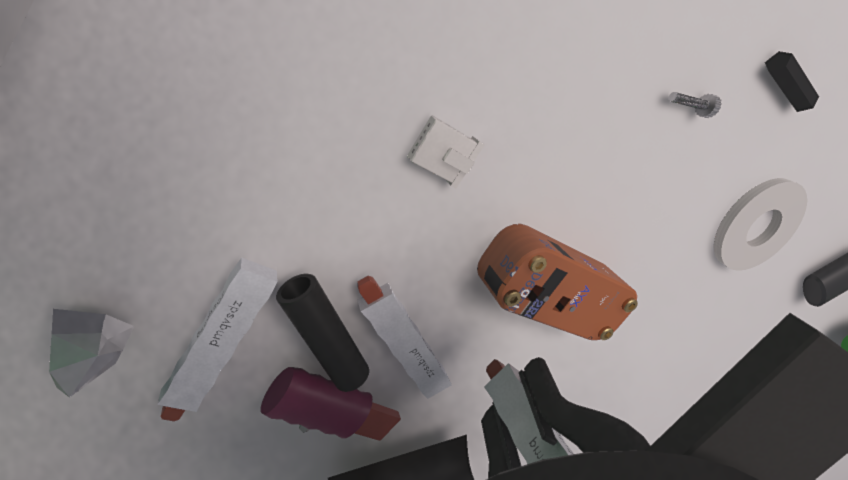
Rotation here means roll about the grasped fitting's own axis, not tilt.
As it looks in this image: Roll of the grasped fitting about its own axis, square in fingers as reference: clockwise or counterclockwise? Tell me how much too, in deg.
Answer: 10° clockwise
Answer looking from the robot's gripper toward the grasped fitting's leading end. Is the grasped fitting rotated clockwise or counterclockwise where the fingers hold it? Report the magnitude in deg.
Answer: 10° clockwise
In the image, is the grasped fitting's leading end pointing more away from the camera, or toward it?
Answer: away
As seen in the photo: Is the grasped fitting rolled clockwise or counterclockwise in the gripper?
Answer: clockwise
